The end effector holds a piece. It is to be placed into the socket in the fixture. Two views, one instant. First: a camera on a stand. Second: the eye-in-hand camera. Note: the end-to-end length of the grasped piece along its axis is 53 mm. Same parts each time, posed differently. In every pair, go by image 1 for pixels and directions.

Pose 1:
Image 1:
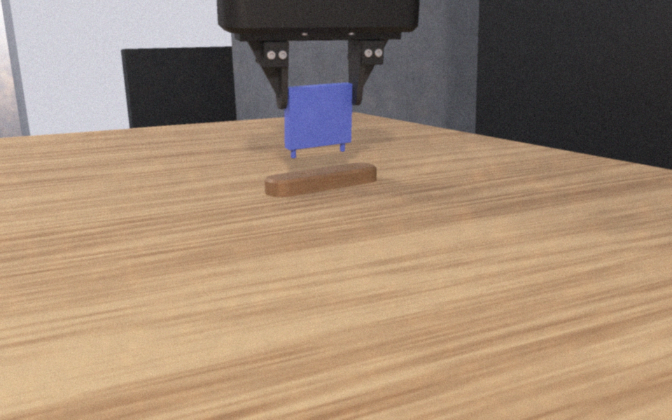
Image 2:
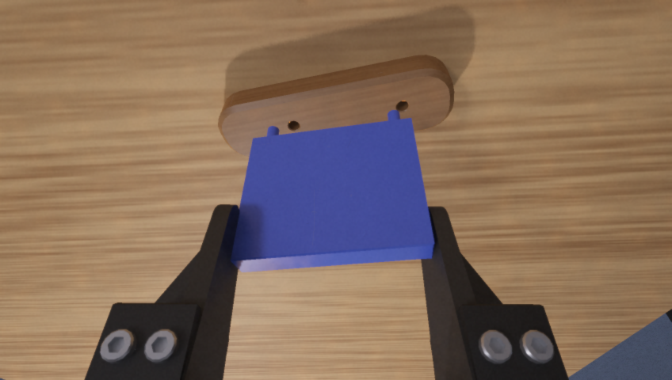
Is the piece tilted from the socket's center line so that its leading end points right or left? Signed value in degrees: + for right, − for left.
-2

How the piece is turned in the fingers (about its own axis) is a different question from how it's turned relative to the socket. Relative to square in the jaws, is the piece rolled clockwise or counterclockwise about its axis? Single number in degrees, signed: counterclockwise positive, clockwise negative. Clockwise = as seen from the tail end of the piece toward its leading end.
11

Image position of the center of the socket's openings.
(328, 169)

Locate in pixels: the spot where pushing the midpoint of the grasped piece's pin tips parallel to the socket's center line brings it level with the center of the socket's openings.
(319, 169)

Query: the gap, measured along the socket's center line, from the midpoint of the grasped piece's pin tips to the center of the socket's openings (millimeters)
11.3 mm

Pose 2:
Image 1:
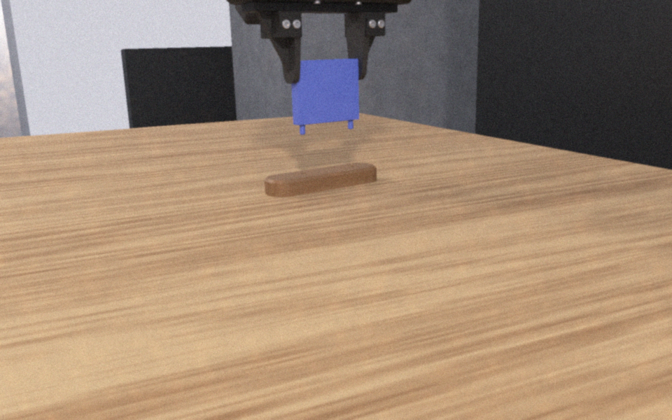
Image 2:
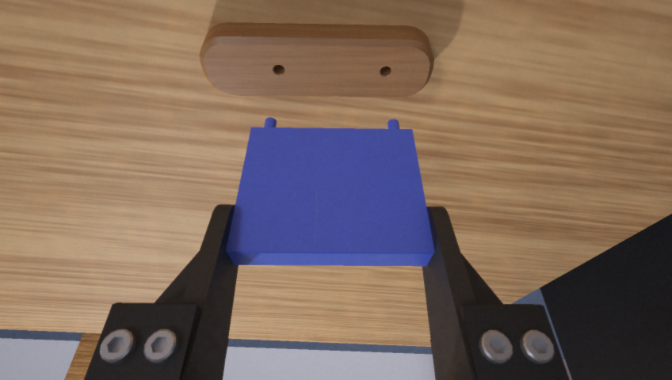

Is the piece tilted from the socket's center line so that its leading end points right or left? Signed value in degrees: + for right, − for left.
0

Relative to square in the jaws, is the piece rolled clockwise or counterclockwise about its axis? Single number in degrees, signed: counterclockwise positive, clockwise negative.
0

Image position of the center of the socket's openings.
(328, 169)

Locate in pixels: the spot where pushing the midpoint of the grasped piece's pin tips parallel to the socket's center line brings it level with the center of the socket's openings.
(328, 169)

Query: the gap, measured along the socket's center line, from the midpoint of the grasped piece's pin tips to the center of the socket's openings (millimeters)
29.1 mm

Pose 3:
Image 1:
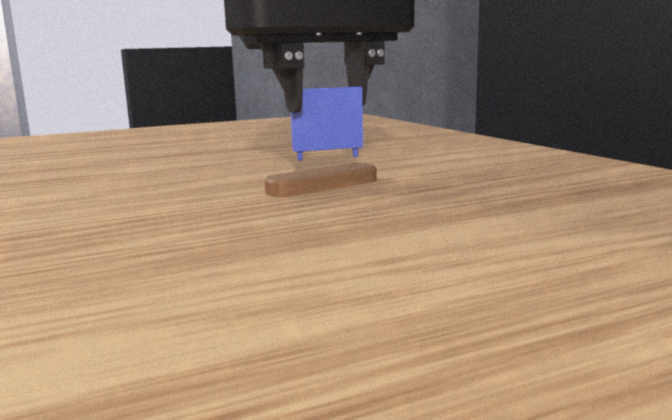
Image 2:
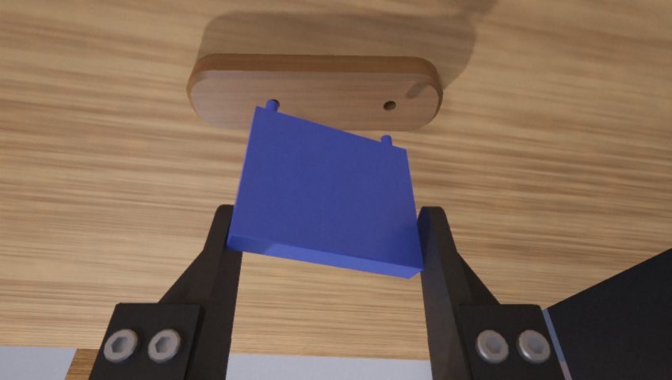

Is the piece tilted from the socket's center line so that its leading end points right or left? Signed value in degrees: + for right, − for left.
0

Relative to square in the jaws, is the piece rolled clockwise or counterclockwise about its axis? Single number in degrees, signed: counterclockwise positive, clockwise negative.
-21

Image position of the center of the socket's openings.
(328, 169)

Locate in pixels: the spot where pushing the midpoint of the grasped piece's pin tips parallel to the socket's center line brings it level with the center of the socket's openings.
(328, 169)

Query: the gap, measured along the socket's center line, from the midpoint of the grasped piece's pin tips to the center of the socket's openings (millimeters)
8.6 mm

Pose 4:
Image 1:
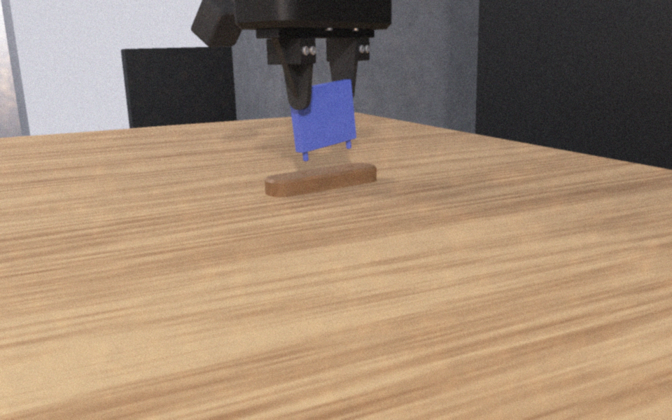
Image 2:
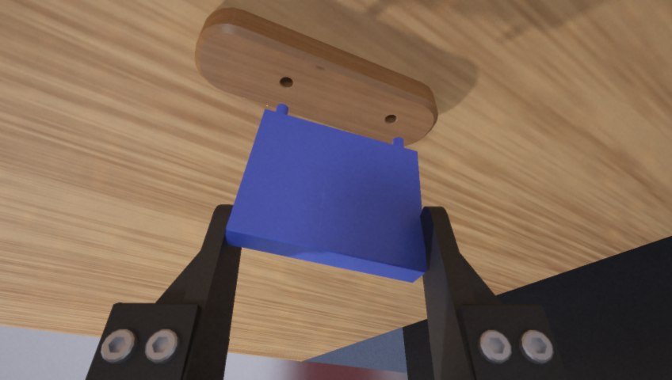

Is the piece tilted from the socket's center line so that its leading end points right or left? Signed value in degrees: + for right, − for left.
4

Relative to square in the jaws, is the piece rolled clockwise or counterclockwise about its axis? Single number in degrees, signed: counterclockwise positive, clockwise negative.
-16

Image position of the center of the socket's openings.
(328, 169)

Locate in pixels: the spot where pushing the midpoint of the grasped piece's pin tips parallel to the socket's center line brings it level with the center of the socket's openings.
(328, 169)

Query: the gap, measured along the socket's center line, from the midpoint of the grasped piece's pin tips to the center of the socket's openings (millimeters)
11.7 mm
